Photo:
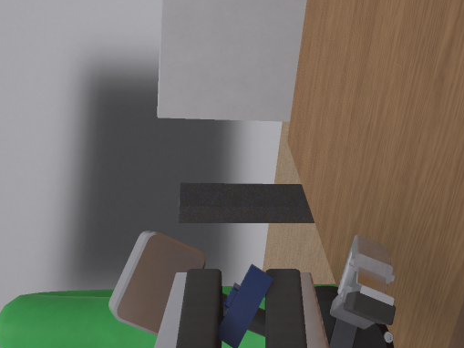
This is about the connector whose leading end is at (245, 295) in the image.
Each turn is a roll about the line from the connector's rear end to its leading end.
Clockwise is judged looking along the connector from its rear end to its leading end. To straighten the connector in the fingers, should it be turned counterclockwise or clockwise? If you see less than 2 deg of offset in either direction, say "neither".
counterclockwise
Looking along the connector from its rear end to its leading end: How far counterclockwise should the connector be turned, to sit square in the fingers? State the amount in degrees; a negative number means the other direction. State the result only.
30
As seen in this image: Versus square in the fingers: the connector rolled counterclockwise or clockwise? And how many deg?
30 deg clockwise
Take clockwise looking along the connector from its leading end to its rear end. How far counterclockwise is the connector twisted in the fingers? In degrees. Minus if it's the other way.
30
